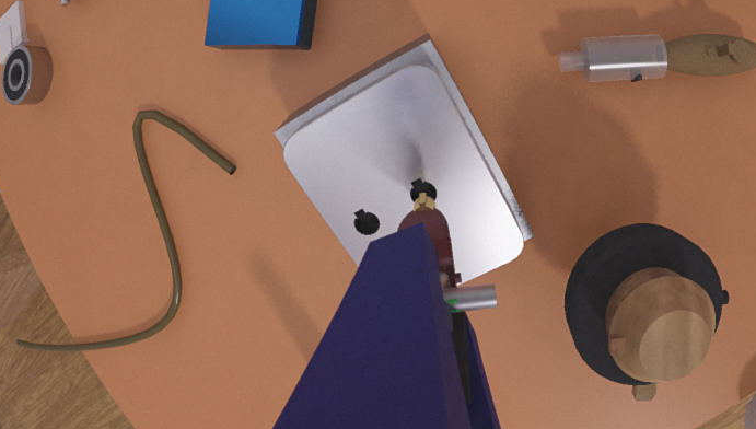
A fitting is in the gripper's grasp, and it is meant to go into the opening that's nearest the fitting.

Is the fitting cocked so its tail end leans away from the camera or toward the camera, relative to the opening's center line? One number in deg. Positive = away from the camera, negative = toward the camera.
-1
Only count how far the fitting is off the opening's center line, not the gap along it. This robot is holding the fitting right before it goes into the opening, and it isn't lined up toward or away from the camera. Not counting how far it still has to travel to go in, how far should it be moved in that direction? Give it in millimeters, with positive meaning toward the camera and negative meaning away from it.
+1 mm
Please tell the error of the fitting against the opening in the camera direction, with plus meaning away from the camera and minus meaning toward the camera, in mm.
+1 mm
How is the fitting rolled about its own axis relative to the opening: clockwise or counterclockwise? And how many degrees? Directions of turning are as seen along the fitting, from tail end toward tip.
21° clockwise
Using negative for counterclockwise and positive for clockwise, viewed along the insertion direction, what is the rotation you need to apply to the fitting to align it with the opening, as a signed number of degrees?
-21°
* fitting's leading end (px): (424, 206)
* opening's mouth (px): (423, 194)
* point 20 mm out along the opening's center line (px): (423, 219)
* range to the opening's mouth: 16.2 cm
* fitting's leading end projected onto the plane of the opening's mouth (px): (424, 198)
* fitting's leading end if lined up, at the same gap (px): (423, 201)
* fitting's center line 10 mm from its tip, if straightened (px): (424, 219)
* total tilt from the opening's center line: 2°
